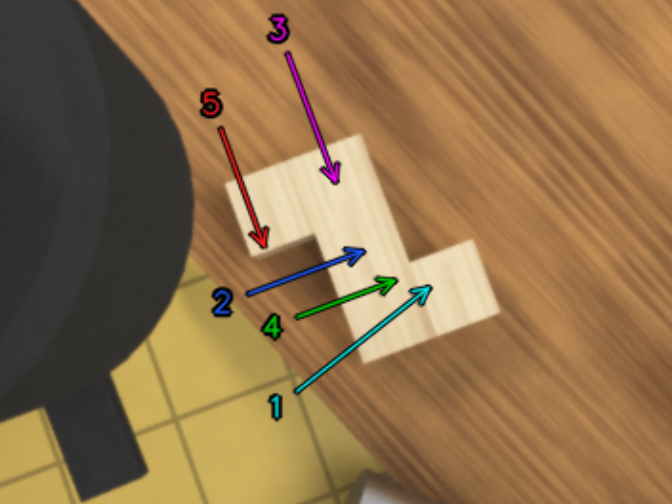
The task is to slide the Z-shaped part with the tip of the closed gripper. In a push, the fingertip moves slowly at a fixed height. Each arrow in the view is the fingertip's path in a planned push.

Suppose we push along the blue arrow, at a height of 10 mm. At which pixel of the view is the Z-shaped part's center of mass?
(361, 249)

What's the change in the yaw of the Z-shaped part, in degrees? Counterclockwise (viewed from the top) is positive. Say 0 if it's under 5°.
0
